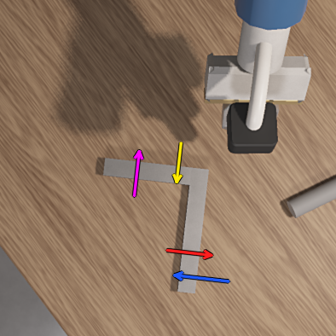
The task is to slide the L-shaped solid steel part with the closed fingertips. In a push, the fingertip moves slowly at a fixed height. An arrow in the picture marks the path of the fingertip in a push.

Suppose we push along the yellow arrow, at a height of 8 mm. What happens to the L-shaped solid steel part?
It slides along with almost no turn.
